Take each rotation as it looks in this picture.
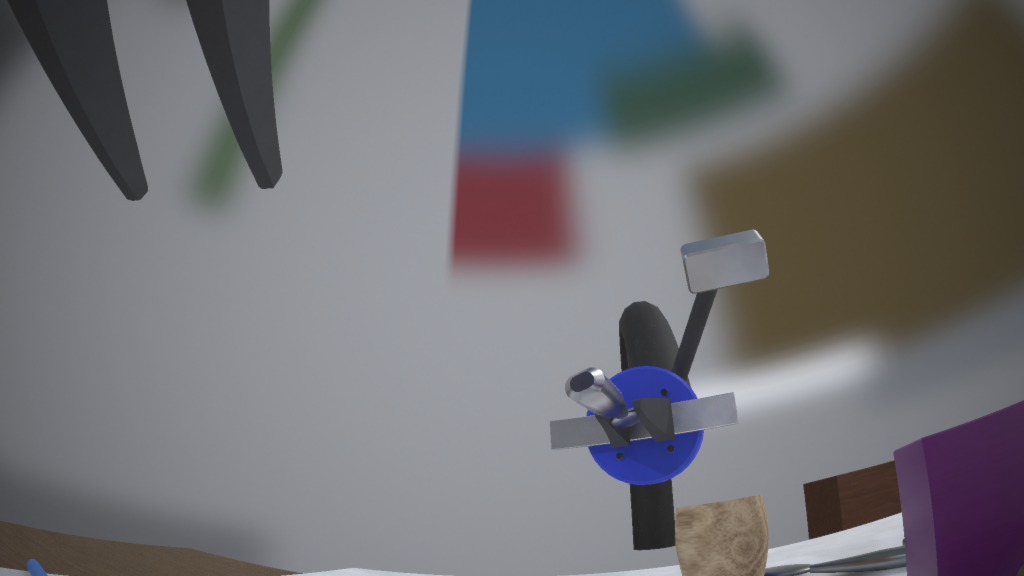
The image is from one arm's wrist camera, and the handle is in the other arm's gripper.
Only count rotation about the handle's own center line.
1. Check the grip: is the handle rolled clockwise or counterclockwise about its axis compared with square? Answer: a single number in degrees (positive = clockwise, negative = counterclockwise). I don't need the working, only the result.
-17
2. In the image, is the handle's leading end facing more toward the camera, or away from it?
toward
